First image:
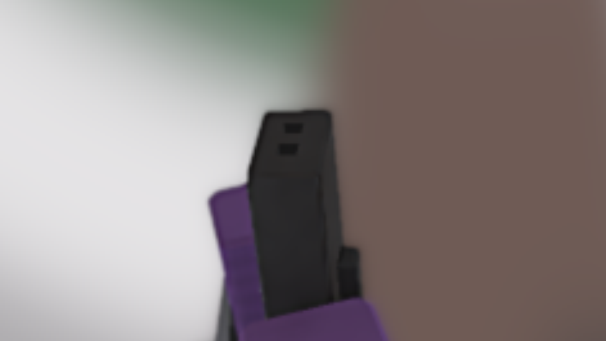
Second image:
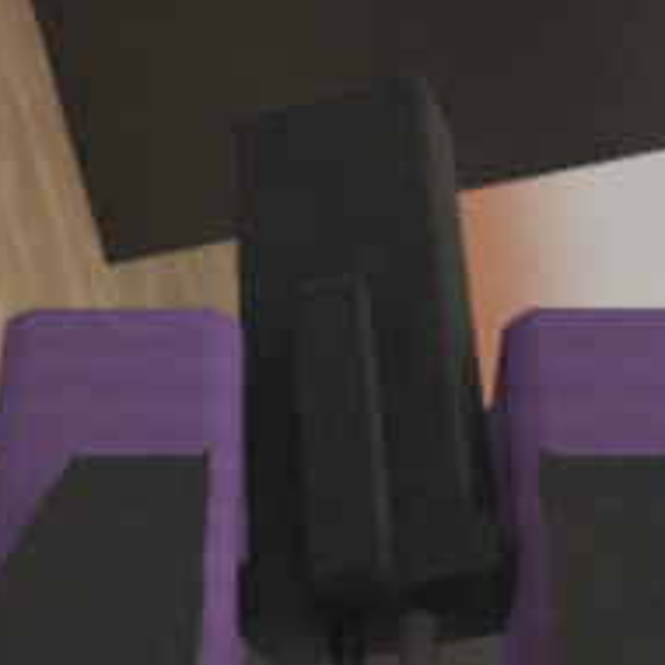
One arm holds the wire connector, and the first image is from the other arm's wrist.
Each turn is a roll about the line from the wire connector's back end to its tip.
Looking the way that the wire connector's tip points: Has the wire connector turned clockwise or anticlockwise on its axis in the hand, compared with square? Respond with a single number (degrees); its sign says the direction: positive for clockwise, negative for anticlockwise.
-19
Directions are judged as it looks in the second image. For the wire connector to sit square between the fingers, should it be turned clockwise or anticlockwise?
Clockwise
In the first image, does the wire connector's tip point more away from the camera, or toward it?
Toward
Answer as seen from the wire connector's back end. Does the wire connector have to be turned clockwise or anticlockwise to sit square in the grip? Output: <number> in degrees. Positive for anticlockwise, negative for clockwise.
-19
